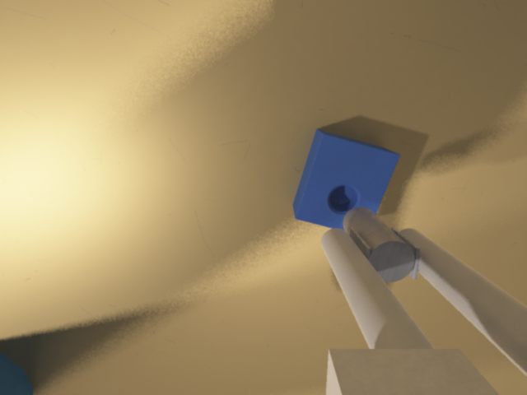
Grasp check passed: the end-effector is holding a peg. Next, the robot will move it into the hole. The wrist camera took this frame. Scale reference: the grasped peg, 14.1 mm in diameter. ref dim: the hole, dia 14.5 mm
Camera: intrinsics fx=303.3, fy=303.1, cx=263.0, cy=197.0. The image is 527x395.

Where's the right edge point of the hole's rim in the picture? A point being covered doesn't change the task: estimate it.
(358, 199)
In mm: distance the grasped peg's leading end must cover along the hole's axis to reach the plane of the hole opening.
28.6 mm
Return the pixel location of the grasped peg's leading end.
(359, 222)
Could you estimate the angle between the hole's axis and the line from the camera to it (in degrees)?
22
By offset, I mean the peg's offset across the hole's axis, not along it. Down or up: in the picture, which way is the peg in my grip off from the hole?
down
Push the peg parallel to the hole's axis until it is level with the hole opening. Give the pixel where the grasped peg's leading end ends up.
(344, 201)
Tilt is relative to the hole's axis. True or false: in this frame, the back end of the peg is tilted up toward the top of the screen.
True
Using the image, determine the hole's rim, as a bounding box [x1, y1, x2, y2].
[330, 186, 358, 212]
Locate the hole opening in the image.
(344, 199)
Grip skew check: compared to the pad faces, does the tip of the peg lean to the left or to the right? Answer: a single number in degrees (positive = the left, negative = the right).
-2
